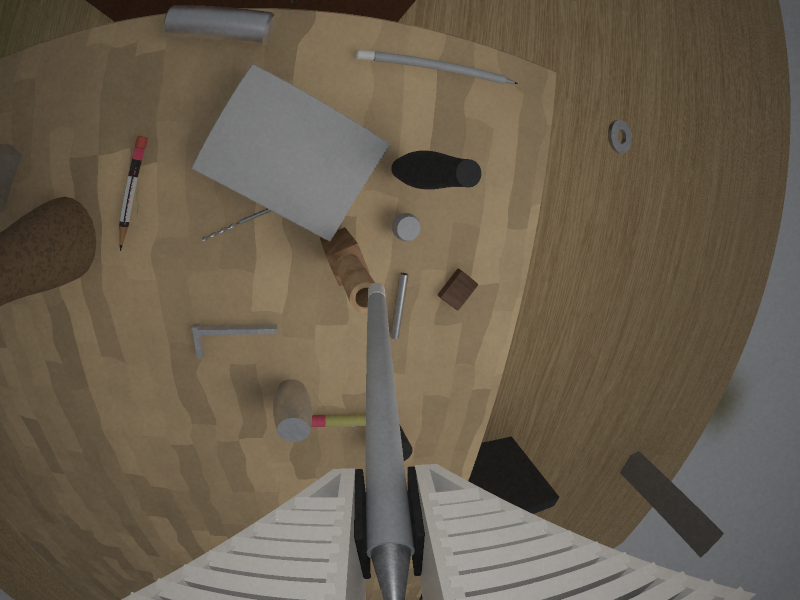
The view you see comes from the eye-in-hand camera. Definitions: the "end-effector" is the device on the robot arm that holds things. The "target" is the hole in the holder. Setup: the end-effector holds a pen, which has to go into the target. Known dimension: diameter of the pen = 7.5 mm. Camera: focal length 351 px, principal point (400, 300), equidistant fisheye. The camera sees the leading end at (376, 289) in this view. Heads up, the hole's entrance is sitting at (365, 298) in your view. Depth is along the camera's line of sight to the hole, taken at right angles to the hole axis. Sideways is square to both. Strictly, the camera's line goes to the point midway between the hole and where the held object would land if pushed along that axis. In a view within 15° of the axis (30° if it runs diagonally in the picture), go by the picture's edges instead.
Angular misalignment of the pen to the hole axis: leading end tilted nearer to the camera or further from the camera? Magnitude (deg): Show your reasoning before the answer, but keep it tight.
Leading end at (376, 289)
50 mm back along its center line: (378, 342)
If it were straight, that would be at (410, 341)
The difference has a component of 14.0 px nearer to the camera
At about 2.61 px/mm, that's 14.0 / 2.61 = 5.4 mm
Its back end leans asin(5.4 / 50) = 6° that way, so its leading end points further from the camera
So: further, 6°

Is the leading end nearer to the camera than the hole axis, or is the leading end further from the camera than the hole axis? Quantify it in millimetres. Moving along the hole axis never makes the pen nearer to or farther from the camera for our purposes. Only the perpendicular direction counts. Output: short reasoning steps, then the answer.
Leading end at (376, 289), hole at (365, 298)
Gap along the axis ≈ 1.8 mm
Pushed straight in, it lands at (375, 288)
Its miss has a component of 3.4 px nearer to the camera
Scale that way ≈ 2.0 px/mm
Offset = 3.4 / 2.0 = 1.7 mm
So: nearer, 1.7 mm

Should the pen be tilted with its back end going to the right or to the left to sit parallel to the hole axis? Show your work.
Leading end at (376, 289)
50 mm back along its center line: (378, 342)
If it were straight, that would be at (410, 341)
The difference has a component of 27.6 px to the left
At about 3.1 px/mm, that's 27.6 / 3.1 = 8.9 mm
Its back end leans asin(8.9 / 50) = 10° that way, so its leading end points to the right
So: right
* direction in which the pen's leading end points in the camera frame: [-0.08, -0.36, 0.93]
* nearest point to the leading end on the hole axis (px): (366, 299)
